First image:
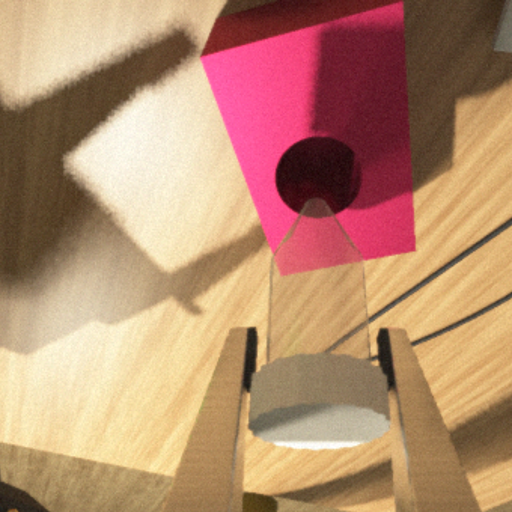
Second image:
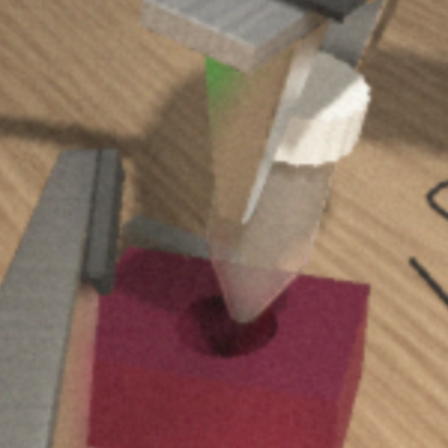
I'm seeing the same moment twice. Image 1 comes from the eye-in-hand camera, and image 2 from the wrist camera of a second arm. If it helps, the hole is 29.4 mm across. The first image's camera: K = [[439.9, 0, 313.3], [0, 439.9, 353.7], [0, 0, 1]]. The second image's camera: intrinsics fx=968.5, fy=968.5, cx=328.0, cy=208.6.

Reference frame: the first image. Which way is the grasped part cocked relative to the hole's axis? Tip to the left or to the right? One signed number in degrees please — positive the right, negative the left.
1
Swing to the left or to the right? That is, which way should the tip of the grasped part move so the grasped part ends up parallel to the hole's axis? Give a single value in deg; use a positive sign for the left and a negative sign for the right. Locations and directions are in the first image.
1
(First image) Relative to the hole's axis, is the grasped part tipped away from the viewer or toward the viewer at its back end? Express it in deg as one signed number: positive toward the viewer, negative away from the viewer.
-11
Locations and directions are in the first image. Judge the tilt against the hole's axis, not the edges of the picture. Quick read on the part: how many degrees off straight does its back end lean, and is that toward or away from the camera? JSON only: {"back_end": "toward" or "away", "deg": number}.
{"back_end": "away", "deg": 11}
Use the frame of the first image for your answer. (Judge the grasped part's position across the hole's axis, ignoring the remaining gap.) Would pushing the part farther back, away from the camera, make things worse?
Yes
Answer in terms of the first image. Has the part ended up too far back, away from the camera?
Yes
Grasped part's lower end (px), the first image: (316, 206)
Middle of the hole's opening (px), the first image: (318, 180)
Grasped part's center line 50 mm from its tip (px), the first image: (318, 334)
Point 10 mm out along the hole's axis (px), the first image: (319, 196)
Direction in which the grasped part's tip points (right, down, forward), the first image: [-0.01, -0.88, 0.47]
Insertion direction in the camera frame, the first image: [-0.02, -0.78, 0.63]
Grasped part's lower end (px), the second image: (242, 313)
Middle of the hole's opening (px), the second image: (227, 324)
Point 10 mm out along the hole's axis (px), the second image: (227, 297)
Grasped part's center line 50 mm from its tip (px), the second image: (275, 172)
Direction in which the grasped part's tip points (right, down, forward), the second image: [-0.22, 0.78, 0.58]
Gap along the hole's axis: 6.7 mm
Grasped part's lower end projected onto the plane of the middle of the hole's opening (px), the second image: (242, 332)
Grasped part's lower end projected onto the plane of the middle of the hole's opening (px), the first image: (315, 195)
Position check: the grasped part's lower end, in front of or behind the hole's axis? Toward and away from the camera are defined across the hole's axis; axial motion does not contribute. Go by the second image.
In front
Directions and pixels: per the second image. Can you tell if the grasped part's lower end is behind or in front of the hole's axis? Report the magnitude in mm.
In front, 3.4 mm
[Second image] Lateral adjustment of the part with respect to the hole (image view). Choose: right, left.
Left
